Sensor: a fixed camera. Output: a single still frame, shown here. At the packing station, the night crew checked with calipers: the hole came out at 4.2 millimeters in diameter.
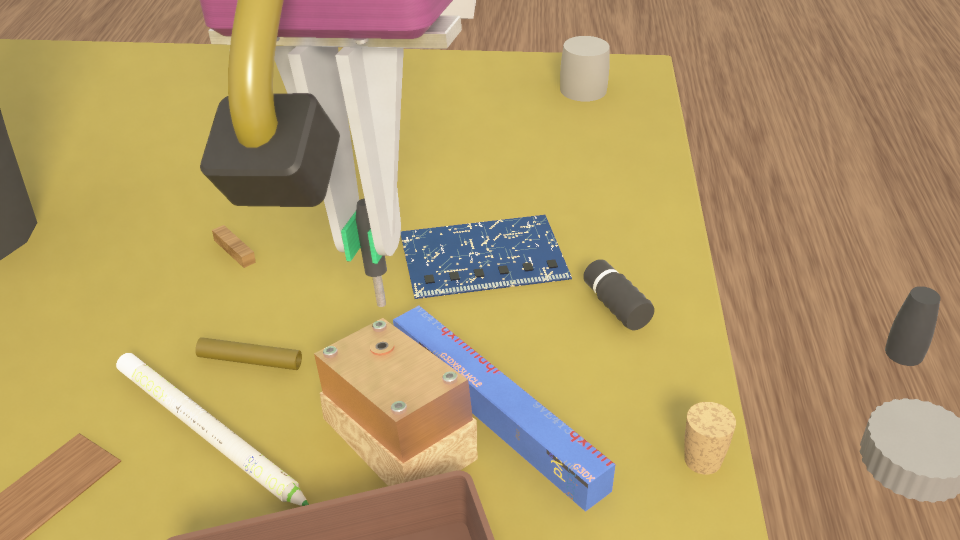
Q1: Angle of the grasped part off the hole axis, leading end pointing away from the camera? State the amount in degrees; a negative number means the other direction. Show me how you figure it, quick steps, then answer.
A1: If it were straight, the grasped part would be seen about 56° from end-on
It's seen about 56° from end-on
Its rear end leans 56 - 56 = 0°
Answer: 0
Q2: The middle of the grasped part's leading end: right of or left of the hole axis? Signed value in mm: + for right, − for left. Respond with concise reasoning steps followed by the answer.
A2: Leading end at (381, 305), hole at (381, 345)
Gap along the axis ≈ 23.5 mm
Pushed straight in, it lands at (389, 348)
Its miss has a component of 6.6 px right
Scale that way ≈ 2.24 px/mm
Offset = 6.6 / 2.24 = 2.9 mm
Answer: +2.9
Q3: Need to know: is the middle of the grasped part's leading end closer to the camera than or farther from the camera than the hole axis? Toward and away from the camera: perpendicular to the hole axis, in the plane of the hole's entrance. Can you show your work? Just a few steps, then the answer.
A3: Leading end at (381, 305), hole at (381, 345)
Gap along the axis ≈ 23.5 mm
Pushed straight in, it lands at (389, 348)
Its miss has a component of 3.6 px closer to the camera
Scale that way ≈ 1.33 px/mm
Offset = 3.6 / 1.33 = 2.7 mm
Answer: Closer
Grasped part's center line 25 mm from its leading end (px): (373, 257)
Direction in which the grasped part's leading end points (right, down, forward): [0.08, 0.83, 0.55]
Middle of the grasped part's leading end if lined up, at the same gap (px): (374, 303)
